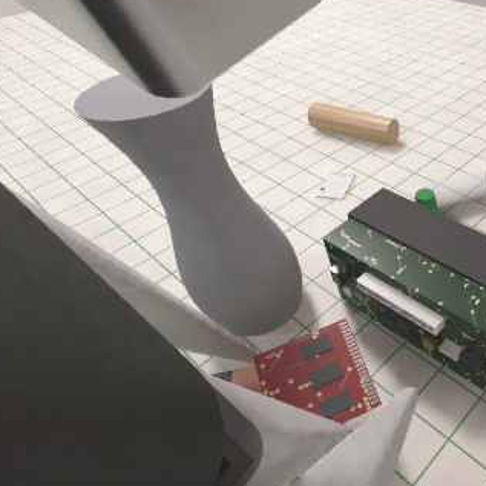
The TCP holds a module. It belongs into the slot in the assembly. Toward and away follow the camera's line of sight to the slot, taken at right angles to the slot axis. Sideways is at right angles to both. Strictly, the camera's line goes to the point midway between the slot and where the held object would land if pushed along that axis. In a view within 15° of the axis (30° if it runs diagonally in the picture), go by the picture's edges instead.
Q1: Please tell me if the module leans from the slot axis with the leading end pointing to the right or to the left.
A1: right
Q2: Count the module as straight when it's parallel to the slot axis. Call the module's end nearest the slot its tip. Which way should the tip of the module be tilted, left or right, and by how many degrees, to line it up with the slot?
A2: Left, 22 degrees
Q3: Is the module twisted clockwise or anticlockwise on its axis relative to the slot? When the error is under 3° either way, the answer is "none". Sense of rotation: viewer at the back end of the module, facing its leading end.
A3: clockwise
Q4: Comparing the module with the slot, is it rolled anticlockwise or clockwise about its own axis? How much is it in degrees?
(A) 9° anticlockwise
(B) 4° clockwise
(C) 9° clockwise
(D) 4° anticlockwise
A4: C
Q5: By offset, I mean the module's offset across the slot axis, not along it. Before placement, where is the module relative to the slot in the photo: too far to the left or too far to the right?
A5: It's too far to the right.
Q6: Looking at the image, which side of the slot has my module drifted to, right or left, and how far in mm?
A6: Right, 6.6 mm
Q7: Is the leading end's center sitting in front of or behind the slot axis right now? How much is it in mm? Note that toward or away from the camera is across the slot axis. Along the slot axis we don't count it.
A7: 3.4 mm behind
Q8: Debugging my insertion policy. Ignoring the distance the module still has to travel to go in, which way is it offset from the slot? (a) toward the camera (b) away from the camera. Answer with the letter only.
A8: b
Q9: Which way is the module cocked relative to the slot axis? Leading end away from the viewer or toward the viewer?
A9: toward
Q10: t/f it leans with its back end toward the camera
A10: false
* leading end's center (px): x=362, y=358
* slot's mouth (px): x=394, y=307
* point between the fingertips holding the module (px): x=297, y=393
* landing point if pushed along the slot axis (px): x=402, y=318
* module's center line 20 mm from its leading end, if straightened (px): x=329, y=393
